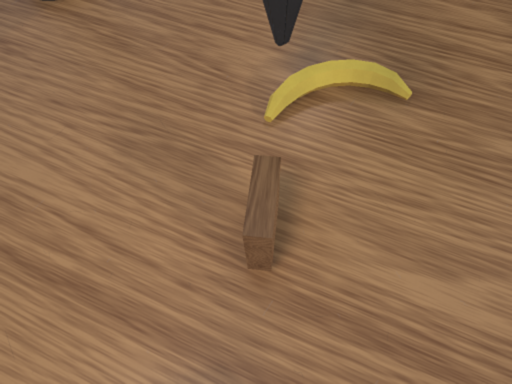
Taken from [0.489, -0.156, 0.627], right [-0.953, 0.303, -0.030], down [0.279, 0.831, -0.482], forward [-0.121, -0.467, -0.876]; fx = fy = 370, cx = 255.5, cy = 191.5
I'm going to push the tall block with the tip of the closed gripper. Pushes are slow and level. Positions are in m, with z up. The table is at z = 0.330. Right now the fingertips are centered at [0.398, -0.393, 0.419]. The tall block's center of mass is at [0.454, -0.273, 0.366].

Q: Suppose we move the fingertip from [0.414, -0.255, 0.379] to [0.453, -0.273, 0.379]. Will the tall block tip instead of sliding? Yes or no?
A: Yes
